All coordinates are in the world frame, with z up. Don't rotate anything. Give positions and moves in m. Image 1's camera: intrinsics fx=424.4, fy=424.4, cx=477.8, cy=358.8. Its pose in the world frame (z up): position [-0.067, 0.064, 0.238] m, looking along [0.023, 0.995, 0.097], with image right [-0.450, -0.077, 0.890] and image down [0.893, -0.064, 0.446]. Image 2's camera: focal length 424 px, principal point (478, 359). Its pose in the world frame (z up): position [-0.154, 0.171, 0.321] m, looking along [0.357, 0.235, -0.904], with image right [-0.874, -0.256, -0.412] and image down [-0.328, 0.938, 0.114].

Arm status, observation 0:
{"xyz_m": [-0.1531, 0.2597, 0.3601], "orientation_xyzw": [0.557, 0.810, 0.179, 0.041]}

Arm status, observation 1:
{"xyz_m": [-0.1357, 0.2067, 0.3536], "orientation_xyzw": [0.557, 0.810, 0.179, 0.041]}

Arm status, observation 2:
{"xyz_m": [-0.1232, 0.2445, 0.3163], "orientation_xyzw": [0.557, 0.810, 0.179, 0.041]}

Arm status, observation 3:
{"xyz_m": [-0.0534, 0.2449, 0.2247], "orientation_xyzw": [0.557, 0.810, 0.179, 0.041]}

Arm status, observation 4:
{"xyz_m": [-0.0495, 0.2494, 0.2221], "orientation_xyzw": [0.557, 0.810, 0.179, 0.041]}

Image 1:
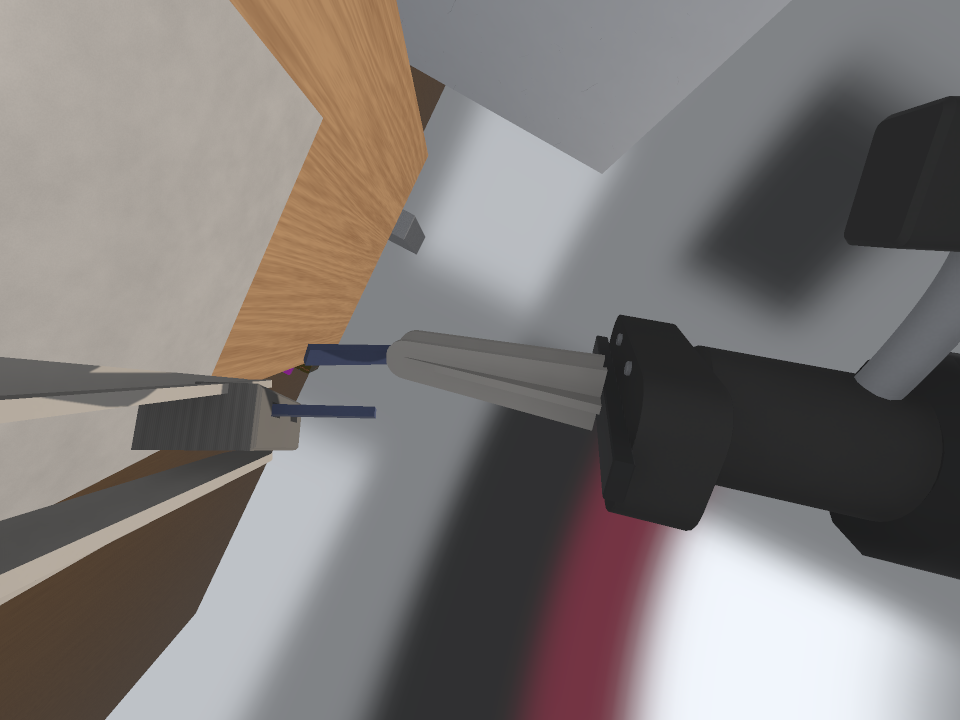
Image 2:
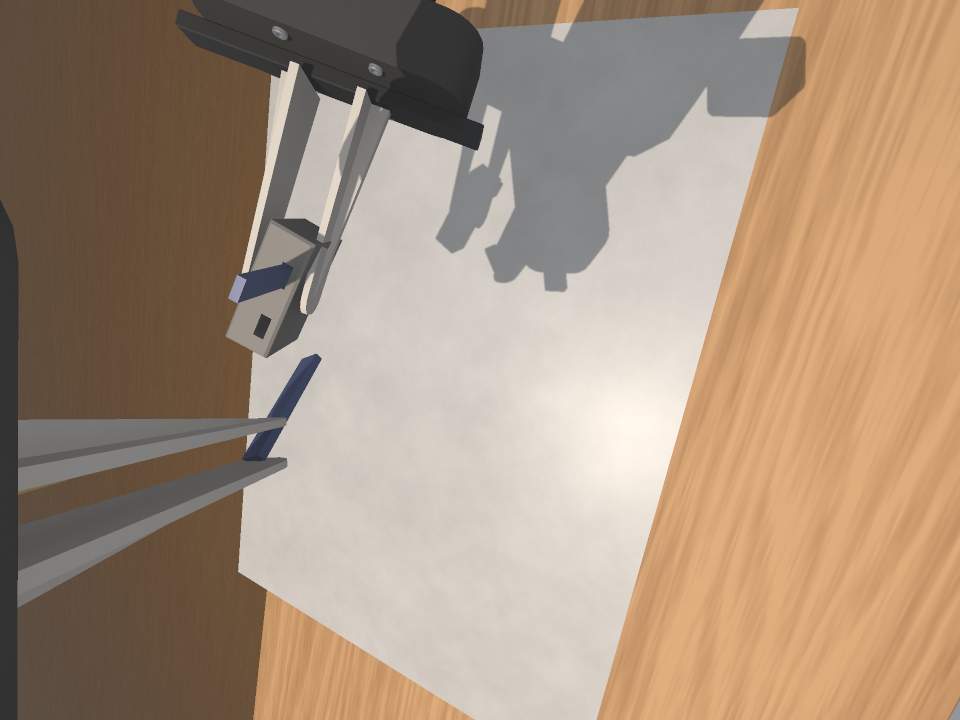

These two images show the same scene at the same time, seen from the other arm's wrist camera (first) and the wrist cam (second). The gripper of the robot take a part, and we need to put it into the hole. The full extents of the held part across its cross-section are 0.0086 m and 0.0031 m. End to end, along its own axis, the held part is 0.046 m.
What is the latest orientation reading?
[0.557, 0.810, 0.179, 0.041]
